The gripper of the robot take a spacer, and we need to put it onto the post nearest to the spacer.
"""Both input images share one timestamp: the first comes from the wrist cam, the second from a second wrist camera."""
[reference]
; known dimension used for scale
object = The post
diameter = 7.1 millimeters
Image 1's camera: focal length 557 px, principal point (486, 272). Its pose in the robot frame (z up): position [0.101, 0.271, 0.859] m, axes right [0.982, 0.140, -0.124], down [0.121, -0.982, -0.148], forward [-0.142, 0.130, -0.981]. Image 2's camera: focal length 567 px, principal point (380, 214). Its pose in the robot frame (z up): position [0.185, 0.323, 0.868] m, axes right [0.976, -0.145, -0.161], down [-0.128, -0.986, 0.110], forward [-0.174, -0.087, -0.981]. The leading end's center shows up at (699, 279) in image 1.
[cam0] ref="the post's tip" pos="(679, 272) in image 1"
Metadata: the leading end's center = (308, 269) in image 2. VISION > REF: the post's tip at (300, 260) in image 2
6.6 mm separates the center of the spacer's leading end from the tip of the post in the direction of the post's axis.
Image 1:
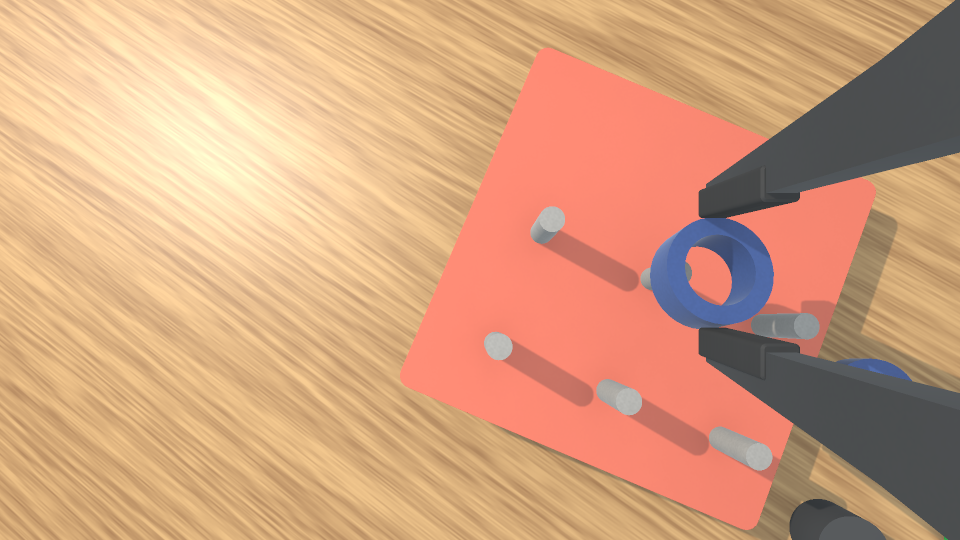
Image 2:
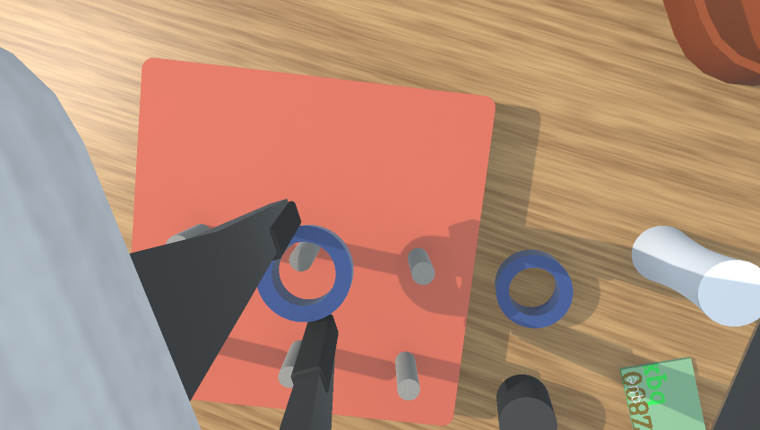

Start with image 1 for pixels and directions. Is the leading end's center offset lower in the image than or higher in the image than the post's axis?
Lower
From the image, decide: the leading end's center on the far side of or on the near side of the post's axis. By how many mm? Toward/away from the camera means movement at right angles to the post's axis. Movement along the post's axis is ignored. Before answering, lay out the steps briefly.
Image 1: leading end at (699, 279), post at (679, 272)
Image 2: leading end at (308, 269), post at (300, 260)
Let g be the gap along the axis, d the offset away from image 1's camera, and s the offset downward in image 1
s ≈ 2.7 mm
In image 1 it looks 4.4 mm out along the axis: 0.36 g + 0.93 d - 0.02 s = 4.4
In image 2 it looks 1.1 mm out along the axis: 0.25 g - 0.85 d + 0.46 s = 1.1
Solving: g = 6.8 mm, d = 2.2 mm
=> Far side, 2.2 mm
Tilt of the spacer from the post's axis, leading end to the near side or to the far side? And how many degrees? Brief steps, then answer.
If it were straight, the spacer would be seen about 23° from end-on
It's seen about 27° from end-on
Its tail end leans 27 - 23 = 4° to the far side, so its leading end points to the near side
=> Near side, 4 degrees
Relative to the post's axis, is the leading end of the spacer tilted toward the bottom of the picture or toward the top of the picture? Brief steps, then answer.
Leading end at (699, 279)
10 mm back along its center line: (717, 271)
If it were straight, that would be at (716, 276)
The difference has a component of 4.6 px toward the top of the picture
At about 4.17 px/mm, that's 4.6 / 4.17 = 1.1 mm
Its tail end leans asin(1.1 / 10) = 6° that way, so its leading end points toward the bottom of the picture
=> Down
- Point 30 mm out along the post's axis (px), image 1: (730, 260)
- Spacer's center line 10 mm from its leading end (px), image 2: (304, 273)
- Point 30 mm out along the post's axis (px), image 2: (284, 285)
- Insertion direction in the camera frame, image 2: [0.00, -0.13, 0.99]
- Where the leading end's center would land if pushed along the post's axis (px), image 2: (311, 264)
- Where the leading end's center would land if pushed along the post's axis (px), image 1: (689, 280)
